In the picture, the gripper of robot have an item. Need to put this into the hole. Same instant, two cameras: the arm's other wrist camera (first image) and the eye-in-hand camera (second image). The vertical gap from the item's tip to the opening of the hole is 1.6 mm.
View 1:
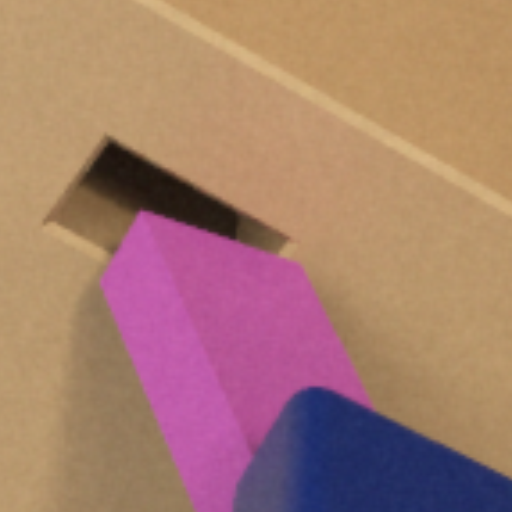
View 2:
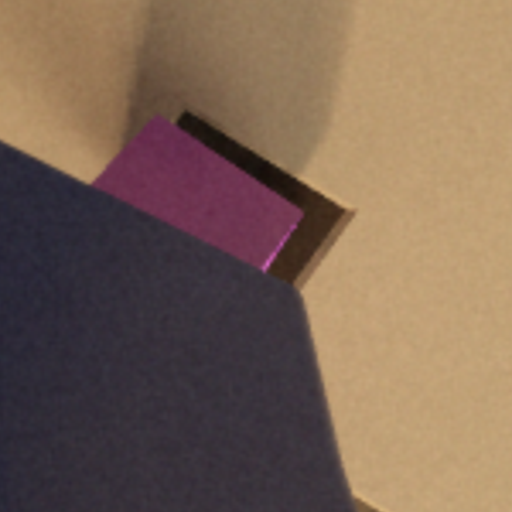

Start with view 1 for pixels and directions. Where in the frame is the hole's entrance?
(169, 235)
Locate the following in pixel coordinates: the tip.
(200, 272)
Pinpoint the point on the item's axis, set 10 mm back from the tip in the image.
(256, 392)
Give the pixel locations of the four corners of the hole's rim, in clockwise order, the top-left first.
(108, 144), (287, 245), (228, 323), (50, 225)
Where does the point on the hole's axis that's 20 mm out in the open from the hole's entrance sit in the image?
(140, 478)
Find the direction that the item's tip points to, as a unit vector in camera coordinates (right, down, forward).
[-0.29, -0.51, 0.81]
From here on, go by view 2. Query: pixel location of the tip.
(209, 195)
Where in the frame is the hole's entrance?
(237, 203)
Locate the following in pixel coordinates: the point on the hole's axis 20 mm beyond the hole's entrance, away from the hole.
(266, 355)
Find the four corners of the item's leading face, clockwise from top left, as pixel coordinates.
(157, 113), (303, 211), (261, 276), (115, 179)
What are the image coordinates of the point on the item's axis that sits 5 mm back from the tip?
(184, 224)
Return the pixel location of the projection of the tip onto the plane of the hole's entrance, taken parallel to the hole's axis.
(207, 184)
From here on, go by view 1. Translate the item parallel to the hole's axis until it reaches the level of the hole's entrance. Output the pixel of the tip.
(202, 254)
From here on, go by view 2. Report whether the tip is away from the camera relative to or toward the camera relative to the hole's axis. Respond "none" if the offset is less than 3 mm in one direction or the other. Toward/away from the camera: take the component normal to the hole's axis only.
none
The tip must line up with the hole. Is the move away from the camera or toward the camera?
Away
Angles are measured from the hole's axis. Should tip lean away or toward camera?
toward
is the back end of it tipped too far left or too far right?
left
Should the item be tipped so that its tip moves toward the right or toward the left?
Its tip should move toward the left.
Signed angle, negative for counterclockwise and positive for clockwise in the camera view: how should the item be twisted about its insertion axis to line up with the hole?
3°
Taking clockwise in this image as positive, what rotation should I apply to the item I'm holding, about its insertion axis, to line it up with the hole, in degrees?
+3°
